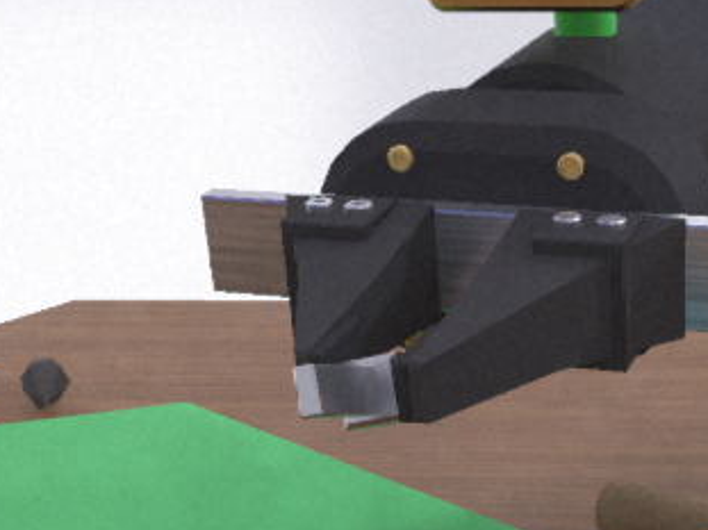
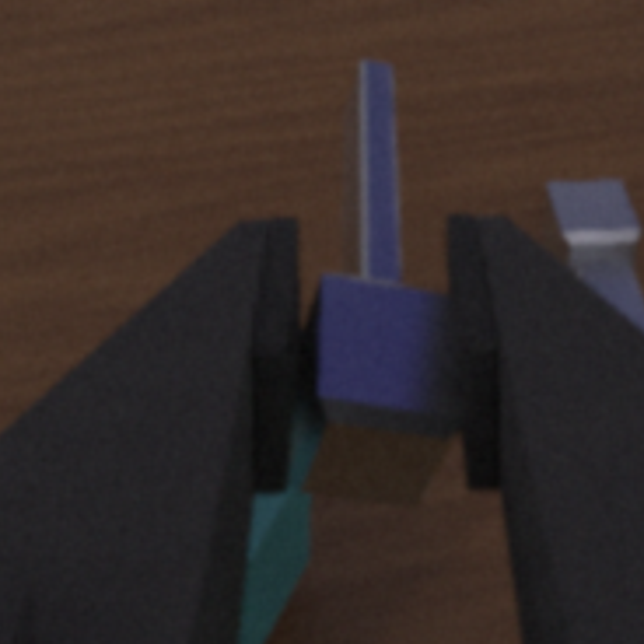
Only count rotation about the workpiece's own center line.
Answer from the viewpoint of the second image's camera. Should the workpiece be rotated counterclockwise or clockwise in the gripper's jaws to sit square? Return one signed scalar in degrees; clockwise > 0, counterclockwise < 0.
-16
